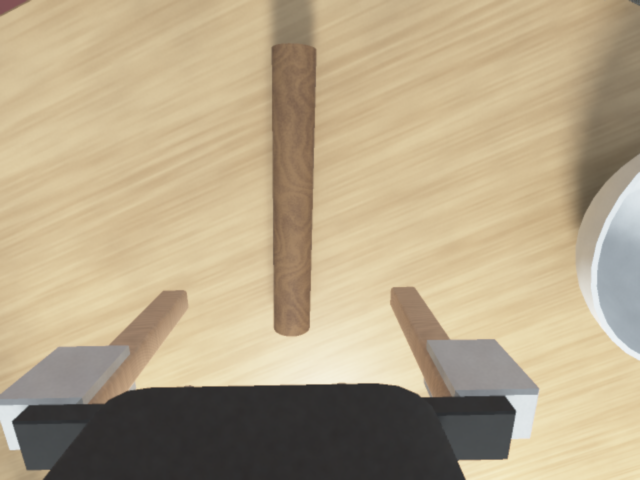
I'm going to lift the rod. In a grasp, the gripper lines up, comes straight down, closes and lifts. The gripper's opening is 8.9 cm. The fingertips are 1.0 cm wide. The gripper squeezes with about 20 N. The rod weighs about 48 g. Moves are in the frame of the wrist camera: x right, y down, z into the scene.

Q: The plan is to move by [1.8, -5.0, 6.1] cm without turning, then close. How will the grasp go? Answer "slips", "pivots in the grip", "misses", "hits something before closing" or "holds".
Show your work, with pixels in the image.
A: Open fingertips: [255, 200] and [399, 199]
Their height above the table: 1.0 cm
Way in: clear.
The fingers overlap it by 1.5 cm from their tips.
Width at the pads: 2.4 cm
Once gripped, the pads press on it head-on.
Weight: about 48 g
Center of mass: [292, 203], 0.2 cm horizontally from the middle of where it's gripped
The pads can hold that.
Answer: holds
